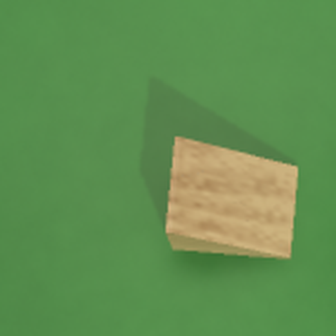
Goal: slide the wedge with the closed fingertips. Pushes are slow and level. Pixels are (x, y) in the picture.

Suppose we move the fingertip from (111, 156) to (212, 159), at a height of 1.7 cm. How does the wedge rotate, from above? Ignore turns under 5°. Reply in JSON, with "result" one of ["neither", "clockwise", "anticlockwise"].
{"result": "clockwise"}
